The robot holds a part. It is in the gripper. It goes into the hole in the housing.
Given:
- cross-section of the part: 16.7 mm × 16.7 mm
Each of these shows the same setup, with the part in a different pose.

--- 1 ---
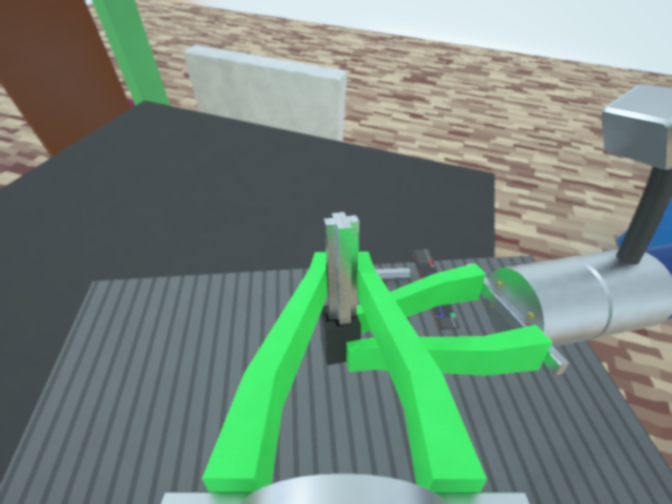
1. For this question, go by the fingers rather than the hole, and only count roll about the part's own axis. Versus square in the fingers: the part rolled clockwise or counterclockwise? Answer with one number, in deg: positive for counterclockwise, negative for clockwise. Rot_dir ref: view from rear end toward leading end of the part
13
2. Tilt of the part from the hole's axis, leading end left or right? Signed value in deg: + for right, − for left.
0
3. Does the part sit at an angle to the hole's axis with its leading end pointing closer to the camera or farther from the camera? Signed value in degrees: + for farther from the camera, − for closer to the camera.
0
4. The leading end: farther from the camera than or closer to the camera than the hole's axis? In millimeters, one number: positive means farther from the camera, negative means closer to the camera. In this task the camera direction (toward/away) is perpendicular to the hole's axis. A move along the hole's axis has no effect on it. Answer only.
0.4
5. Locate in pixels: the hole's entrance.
(339, 314)

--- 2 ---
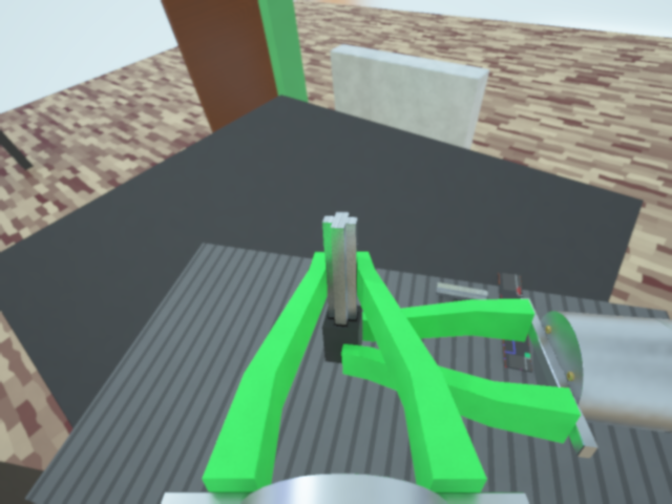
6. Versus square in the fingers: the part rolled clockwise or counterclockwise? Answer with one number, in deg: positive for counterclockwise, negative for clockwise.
-10
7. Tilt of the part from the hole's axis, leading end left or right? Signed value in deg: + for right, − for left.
0
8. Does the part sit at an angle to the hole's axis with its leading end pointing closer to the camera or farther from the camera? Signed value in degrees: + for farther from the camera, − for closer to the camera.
0
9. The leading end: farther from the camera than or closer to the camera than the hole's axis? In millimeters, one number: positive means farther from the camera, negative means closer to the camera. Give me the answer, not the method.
0.5
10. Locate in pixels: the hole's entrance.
(342, 315)

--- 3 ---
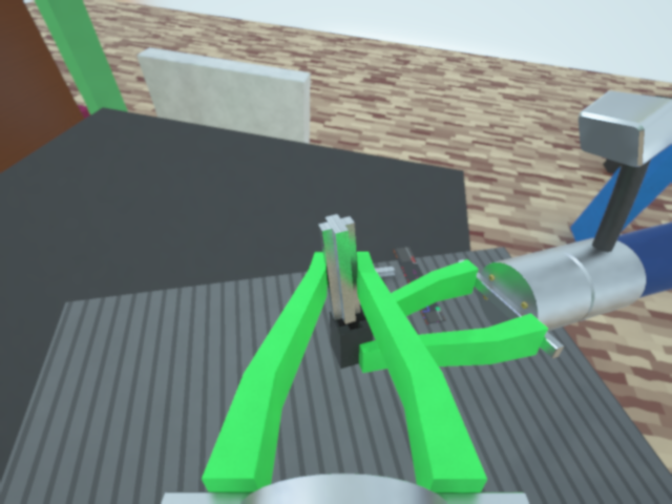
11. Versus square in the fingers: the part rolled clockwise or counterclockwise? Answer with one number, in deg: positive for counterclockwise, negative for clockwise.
19
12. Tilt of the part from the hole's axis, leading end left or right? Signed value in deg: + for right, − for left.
4
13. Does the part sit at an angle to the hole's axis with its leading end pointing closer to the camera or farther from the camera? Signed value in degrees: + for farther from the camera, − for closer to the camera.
4
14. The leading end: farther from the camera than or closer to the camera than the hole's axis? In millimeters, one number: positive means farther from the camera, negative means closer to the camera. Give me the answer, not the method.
-0.6
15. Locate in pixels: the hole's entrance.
(351, 318)

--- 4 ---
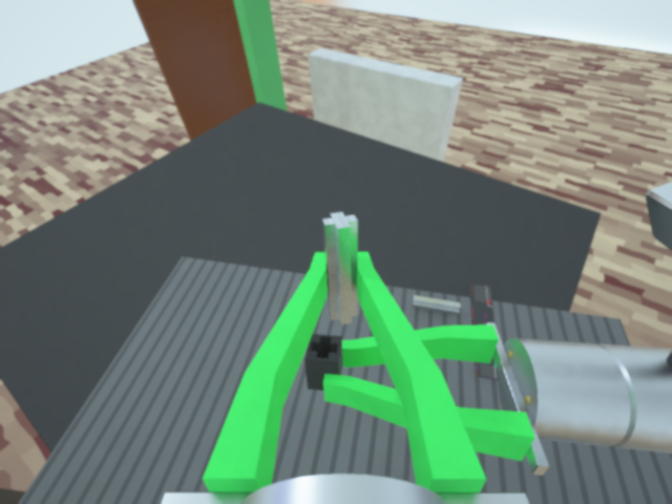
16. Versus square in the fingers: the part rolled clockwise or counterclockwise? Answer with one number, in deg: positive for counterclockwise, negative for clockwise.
13
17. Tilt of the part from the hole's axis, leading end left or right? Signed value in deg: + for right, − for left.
1
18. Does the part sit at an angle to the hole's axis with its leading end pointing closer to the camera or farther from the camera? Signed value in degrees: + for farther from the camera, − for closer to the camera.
0
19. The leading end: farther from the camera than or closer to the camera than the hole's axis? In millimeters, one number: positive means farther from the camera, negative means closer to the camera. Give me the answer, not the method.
1.6
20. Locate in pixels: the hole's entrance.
(324, 346)

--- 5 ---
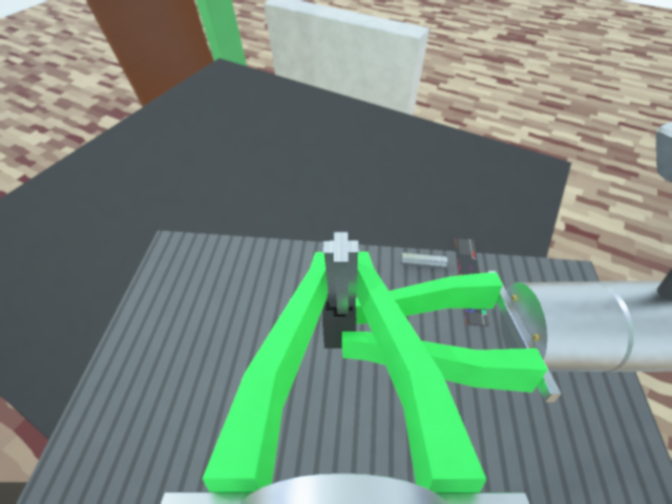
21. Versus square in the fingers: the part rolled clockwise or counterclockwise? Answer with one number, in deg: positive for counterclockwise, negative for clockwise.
0
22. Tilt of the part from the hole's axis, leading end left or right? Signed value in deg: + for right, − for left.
1
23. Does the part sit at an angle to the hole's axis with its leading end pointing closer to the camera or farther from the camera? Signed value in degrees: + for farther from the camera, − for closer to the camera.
18
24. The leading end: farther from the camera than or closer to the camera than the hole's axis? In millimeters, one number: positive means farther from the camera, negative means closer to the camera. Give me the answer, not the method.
0.5
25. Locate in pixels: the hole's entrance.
(339, 305)

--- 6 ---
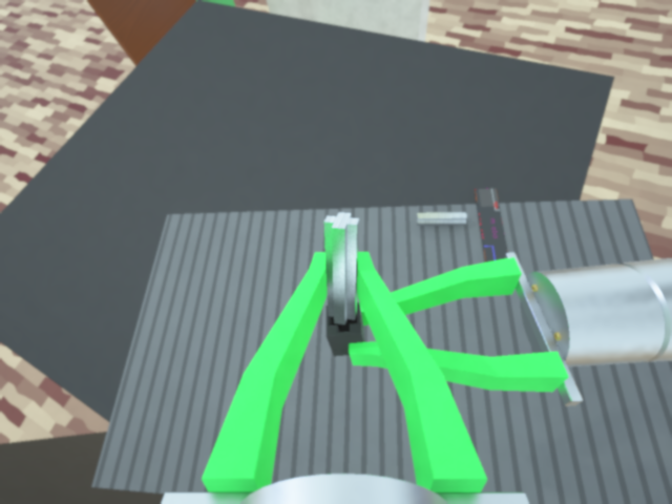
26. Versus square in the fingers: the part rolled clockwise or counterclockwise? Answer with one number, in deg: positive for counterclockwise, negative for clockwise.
-12
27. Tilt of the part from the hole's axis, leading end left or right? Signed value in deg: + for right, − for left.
-11
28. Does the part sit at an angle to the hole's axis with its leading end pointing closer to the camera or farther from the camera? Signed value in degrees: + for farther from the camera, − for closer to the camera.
-15
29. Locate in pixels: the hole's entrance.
(343, 318)

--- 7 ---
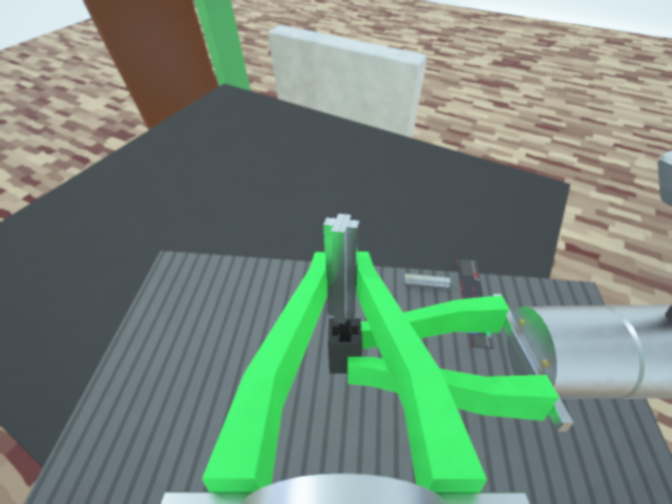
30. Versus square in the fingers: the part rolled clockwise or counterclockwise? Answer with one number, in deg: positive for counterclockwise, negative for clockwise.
-12
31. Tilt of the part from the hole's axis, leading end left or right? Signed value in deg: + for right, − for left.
0
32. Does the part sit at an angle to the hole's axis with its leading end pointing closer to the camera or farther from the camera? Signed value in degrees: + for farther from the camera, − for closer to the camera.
0
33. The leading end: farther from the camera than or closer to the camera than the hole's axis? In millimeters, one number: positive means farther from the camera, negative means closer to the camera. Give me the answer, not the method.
0.1
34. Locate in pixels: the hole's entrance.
(345, 330)
